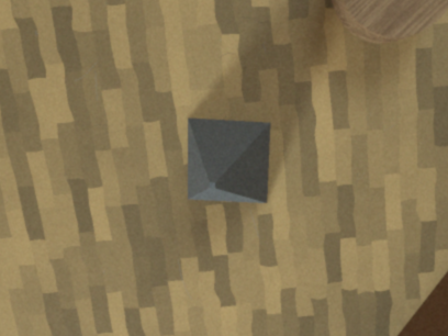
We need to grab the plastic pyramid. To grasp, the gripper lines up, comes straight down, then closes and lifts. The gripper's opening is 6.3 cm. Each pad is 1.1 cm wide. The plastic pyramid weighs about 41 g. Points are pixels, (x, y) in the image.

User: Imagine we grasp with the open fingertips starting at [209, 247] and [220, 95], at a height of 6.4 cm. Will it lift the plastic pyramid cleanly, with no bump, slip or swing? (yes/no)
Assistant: yes
